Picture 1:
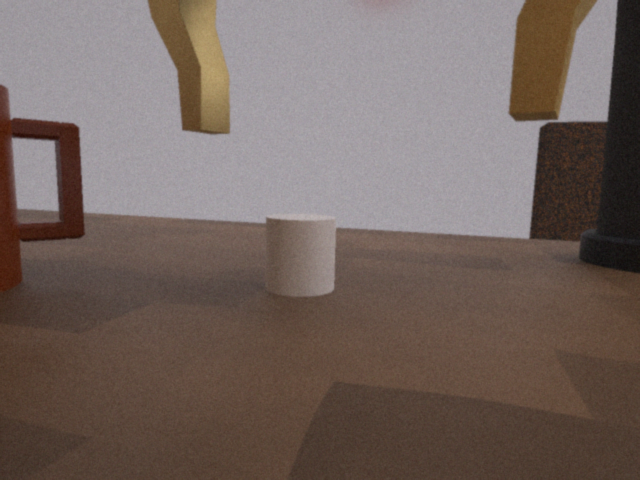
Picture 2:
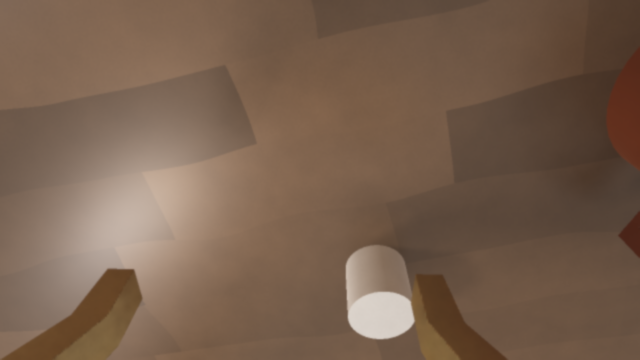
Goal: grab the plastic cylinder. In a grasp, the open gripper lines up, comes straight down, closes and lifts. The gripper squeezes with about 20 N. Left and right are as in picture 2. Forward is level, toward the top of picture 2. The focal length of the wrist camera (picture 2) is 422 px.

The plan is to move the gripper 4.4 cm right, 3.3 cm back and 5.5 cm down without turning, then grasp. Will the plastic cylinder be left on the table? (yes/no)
yes

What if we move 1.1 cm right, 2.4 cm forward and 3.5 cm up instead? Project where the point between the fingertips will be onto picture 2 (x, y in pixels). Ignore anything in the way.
(297, 318)

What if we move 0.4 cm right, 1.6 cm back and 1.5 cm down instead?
(290, 288)

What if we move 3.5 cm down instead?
(284, 228)

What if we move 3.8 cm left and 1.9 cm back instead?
(179, 322)
